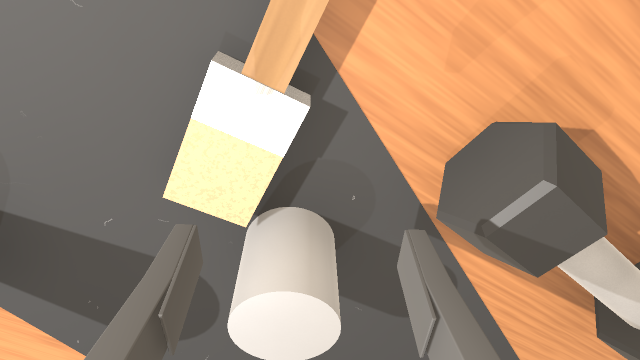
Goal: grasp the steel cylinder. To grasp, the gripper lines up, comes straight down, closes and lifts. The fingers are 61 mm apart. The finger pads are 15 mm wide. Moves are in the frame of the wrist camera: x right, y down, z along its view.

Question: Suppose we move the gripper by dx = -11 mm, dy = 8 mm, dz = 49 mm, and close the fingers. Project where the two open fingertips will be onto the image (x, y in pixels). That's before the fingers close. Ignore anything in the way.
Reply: [209, 244] and [350, 247]

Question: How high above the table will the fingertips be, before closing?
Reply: 34 mm

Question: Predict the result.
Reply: It slips out as the fingers close.

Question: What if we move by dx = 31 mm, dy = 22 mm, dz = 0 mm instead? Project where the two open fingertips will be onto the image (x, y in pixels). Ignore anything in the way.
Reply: [302, 317] and [499, 319]

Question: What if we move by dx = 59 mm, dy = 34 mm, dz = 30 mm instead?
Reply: [379, 320] and [536, 322]

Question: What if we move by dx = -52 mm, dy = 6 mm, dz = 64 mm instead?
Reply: [132, 235] and [263, 238]

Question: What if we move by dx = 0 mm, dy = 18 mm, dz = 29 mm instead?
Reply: [224, 279] and [384, 282]

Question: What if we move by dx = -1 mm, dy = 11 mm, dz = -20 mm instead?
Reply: [171, 302] and [413, 305]

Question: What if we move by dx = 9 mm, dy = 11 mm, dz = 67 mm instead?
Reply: [263, 243] and [390, 246]

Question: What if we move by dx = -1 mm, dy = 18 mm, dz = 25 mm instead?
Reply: [220, 280] and [384, 283]

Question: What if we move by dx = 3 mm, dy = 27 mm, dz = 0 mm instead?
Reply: [209, 333] and [409, 336]
